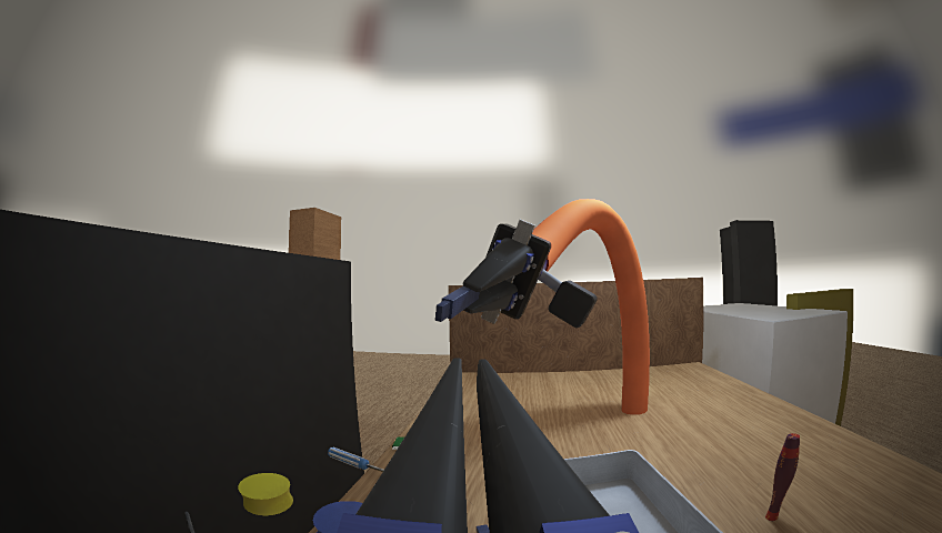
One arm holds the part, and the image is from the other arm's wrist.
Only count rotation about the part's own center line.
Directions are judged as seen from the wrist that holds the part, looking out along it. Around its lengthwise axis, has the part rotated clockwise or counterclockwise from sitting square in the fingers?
Clockwise
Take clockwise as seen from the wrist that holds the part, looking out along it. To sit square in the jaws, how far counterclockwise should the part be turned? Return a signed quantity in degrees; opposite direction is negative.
+13
